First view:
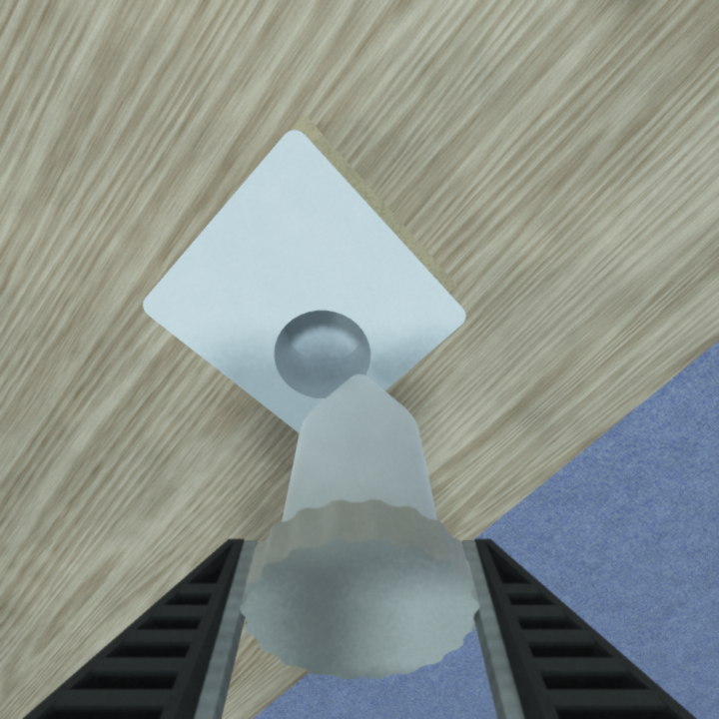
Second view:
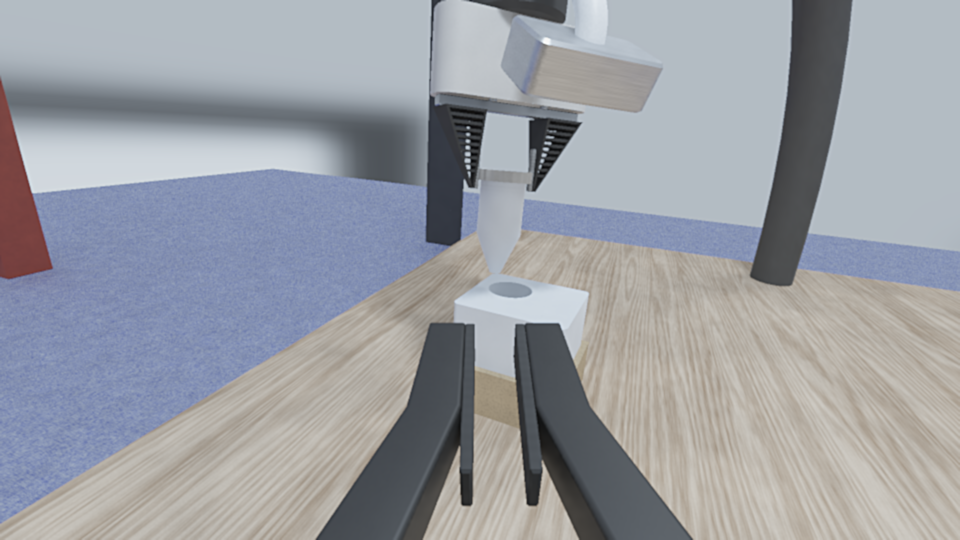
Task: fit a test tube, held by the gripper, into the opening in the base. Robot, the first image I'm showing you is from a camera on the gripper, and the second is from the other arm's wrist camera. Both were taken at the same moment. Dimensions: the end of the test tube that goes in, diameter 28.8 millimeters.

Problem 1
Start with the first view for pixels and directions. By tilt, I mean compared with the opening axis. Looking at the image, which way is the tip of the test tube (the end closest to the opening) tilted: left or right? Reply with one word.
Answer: right
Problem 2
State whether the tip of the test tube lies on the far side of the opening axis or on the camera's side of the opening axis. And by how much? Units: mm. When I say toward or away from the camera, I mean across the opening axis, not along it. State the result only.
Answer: Far side, 4.0 mm
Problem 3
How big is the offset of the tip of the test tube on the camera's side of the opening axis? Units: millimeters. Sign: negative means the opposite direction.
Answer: -4.0
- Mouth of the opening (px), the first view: (322, 356)
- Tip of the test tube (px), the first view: (359, 384)
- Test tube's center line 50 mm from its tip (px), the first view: (359, 526)
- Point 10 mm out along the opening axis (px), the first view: (321, 370)
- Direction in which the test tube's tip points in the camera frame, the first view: [0.00, -0.48, 0.88]
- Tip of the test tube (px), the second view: (494, 271)
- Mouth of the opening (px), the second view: (510, 289)
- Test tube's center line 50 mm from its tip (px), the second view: (501, 197)
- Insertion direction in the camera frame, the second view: [-0.07, 0.94, 0.33]
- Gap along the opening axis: 12.2 mm
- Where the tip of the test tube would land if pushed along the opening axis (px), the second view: (493, 288)
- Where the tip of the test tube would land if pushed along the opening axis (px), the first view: (357, 367)
